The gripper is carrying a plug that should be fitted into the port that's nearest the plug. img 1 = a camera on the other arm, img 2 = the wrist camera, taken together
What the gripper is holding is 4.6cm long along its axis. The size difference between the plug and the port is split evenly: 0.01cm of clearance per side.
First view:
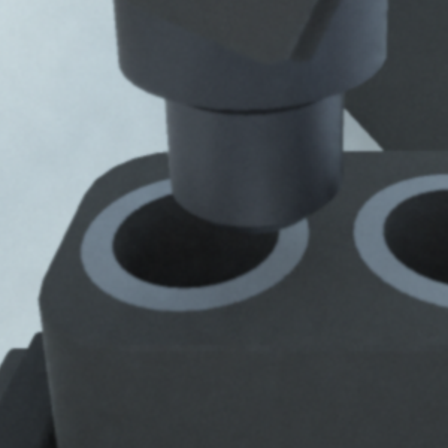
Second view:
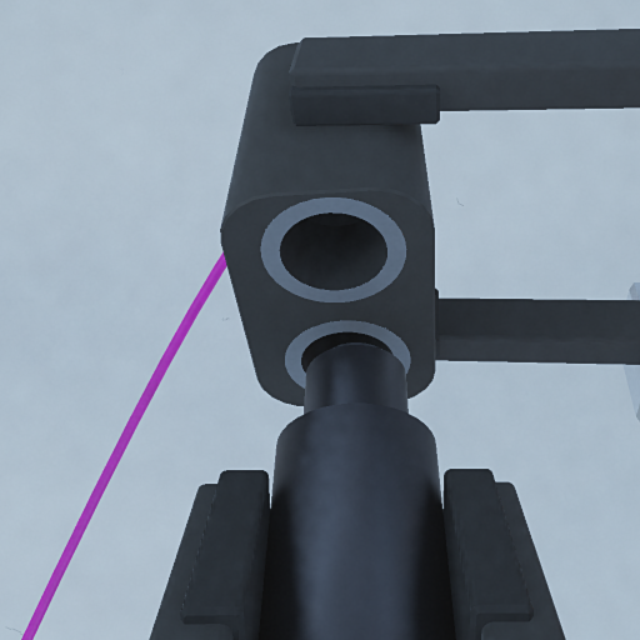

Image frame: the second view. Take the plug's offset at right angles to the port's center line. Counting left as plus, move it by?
1 mm

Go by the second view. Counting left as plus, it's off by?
-1 mm

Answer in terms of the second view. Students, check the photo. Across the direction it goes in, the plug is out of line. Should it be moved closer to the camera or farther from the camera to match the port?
Farther

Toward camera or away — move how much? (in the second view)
6 mm away from the camera.
